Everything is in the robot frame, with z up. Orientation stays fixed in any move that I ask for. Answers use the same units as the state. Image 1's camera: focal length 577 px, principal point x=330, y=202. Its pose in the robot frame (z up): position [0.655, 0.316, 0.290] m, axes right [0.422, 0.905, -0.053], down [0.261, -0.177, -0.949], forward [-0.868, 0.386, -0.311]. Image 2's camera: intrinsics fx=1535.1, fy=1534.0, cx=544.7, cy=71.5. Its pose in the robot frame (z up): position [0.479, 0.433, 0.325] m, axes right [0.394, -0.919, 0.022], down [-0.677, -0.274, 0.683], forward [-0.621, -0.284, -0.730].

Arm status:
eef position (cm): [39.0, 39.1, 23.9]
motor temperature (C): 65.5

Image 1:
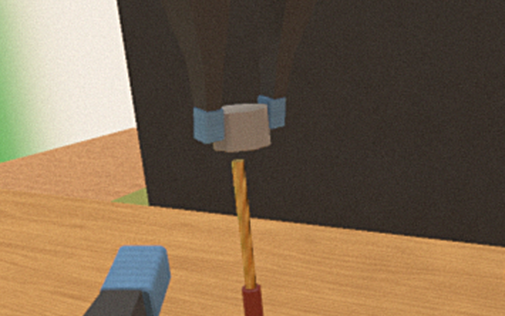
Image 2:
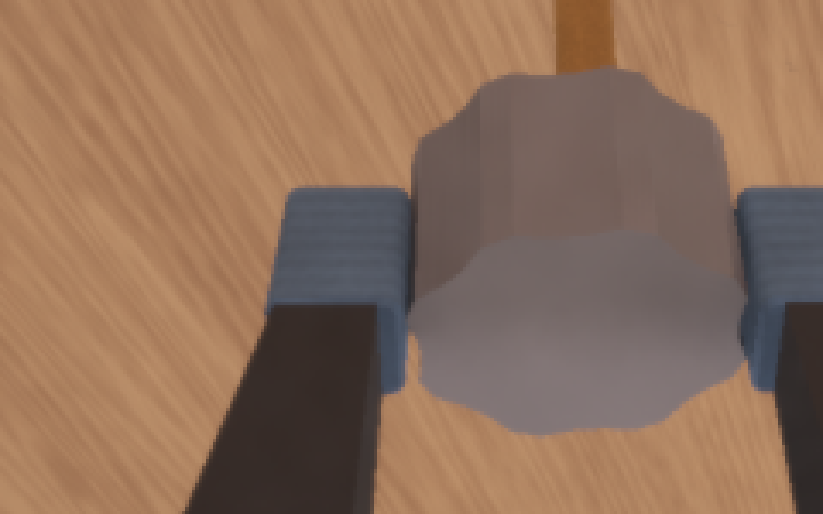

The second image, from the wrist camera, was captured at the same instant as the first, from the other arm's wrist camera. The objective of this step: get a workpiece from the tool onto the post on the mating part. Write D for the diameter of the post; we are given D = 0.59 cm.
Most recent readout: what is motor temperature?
65.5 C
